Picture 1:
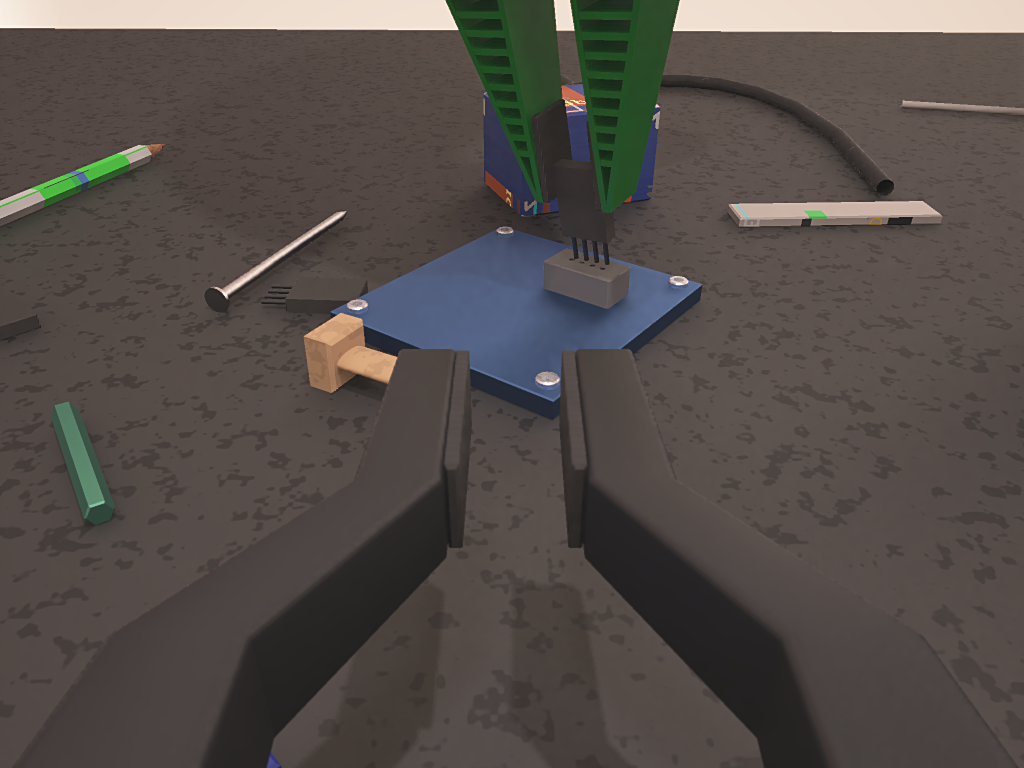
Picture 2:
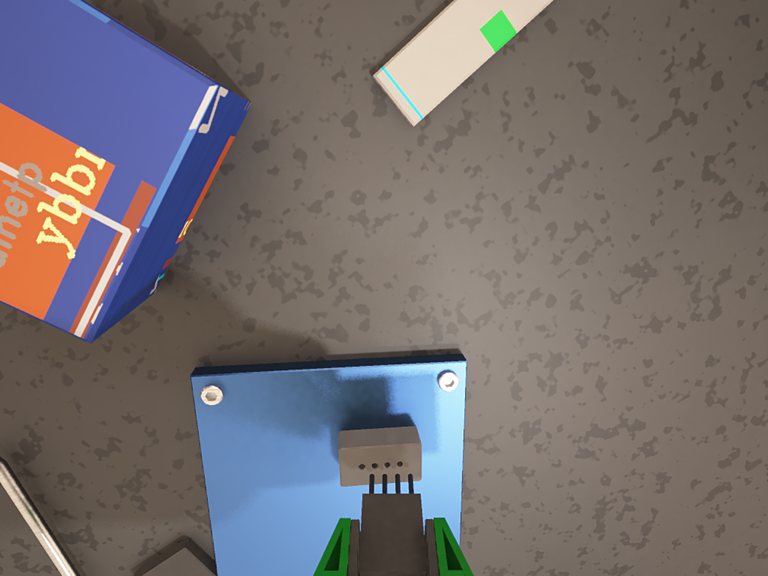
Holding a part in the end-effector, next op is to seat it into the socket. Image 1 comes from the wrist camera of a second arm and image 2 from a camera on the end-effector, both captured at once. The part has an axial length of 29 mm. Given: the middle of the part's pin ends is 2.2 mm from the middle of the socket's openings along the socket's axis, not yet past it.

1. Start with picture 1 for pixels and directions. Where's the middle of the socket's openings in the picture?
(587, 263)
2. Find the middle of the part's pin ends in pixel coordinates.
(591, 260)
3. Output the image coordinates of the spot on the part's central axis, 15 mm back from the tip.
(586, 213)
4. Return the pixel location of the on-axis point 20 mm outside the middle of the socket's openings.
(590, 198)
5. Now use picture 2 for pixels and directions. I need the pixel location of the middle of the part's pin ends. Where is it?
(391, 475)
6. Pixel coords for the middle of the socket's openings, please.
(381, 465)
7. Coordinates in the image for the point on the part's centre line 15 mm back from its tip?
(391, 522)
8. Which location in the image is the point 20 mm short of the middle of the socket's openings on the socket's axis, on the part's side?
(388, 518)
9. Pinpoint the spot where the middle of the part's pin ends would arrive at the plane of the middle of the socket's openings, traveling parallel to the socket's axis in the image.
(390, 470)
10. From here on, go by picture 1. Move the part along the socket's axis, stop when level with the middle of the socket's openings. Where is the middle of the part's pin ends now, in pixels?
(591, 267)
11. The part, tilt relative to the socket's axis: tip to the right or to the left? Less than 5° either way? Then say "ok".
right
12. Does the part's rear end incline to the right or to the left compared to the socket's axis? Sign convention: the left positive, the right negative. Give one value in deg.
9
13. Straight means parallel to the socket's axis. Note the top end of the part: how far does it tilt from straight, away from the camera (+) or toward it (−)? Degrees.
-5°
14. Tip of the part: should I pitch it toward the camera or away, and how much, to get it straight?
Toward, 5°
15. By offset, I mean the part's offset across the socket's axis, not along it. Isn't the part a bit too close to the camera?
Yes
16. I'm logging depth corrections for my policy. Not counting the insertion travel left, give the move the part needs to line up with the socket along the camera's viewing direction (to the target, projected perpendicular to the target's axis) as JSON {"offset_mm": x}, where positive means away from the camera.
{"offset_mm": 3}
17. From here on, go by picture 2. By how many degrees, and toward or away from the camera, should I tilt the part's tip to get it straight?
8 degrees, away from the camera.
